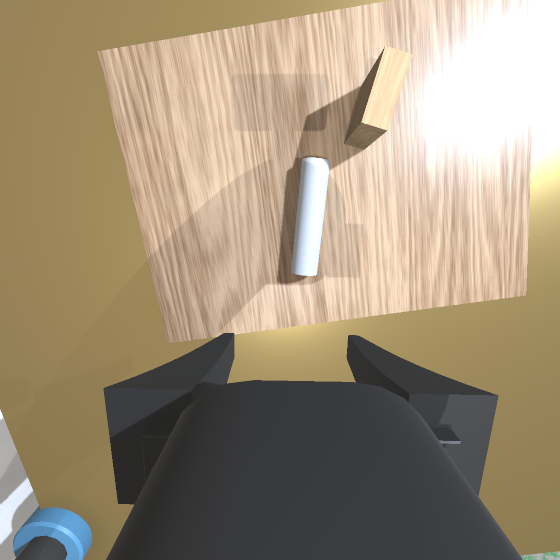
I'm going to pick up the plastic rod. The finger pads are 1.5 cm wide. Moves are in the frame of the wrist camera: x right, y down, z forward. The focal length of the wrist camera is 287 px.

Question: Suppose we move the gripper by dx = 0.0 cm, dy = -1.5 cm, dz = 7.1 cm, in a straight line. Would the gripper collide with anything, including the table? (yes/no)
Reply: no
